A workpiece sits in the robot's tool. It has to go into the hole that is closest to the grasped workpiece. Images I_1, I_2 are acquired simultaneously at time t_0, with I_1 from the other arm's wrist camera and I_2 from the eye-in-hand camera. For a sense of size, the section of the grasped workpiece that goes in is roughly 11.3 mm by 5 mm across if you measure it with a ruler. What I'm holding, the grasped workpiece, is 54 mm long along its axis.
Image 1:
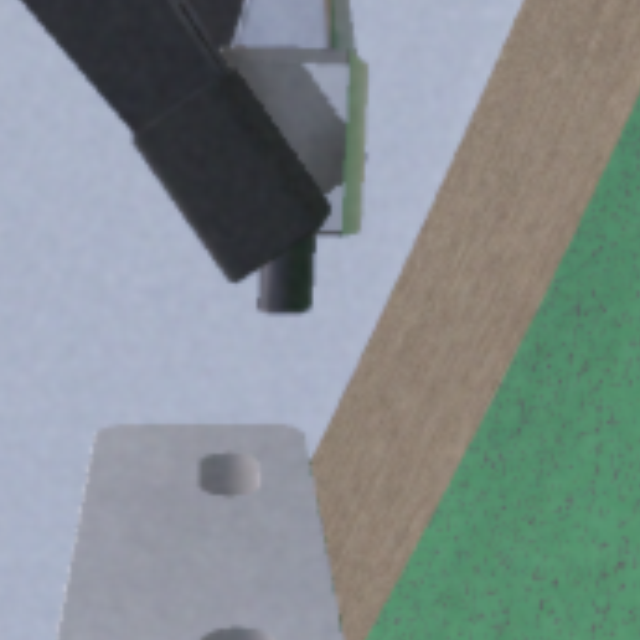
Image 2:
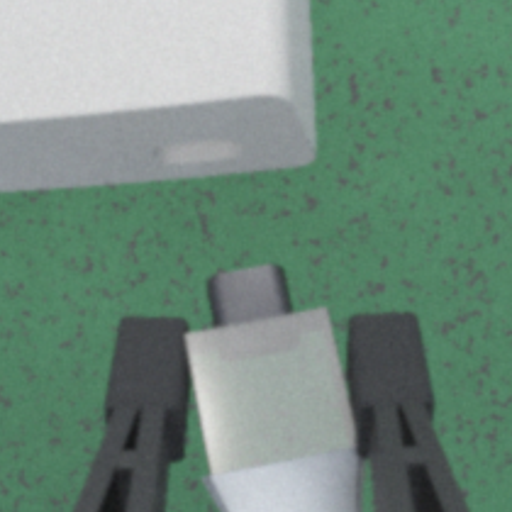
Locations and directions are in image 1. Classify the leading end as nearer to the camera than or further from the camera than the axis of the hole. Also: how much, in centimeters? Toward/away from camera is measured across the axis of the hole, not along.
0.56 cm further
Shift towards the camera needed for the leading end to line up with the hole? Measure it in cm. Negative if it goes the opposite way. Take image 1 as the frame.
0.56
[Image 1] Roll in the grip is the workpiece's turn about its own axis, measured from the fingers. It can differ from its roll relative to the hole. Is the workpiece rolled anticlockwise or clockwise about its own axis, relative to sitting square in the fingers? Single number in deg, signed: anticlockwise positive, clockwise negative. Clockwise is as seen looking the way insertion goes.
0
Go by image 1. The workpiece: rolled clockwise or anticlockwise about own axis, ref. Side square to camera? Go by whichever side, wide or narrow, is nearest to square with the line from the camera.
Clockwise
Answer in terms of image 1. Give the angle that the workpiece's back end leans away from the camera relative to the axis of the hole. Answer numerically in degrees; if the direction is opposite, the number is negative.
11
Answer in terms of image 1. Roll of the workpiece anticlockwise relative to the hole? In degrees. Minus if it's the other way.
-13
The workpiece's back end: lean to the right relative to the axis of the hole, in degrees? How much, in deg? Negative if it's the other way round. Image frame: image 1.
3
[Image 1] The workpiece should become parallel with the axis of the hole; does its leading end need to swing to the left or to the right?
Right
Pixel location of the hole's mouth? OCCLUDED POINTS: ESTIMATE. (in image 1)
(229, 473)
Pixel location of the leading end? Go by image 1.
(285, 310)
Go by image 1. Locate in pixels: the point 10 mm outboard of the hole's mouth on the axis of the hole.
(229, 387)
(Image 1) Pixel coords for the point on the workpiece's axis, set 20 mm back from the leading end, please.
(294, 128)
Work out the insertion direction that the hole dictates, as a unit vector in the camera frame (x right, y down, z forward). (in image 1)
[0.01, 0.99, 0.12]
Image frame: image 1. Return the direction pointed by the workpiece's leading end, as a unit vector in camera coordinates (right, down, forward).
[-0.05, 1.00, -0.06]
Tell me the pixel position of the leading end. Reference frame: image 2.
(244, 274)
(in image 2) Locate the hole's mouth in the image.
(197, 152)
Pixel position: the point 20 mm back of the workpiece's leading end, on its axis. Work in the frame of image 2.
(272, 409)
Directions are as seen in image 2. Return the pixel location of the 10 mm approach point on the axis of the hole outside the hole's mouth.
(196, 216)
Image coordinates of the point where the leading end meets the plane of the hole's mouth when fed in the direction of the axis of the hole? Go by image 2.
(244, 164)
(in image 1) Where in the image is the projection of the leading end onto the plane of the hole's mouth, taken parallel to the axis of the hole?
(283, 455)
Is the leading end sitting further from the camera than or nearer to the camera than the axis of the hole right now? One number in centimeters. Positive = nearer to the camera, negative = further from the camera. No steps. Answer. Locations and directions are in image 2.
-0.45
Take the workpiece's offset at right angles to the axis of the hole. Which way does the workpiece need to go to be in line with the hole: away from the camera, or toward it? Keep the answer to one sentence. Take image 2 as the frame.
It needs to go toward the camera.
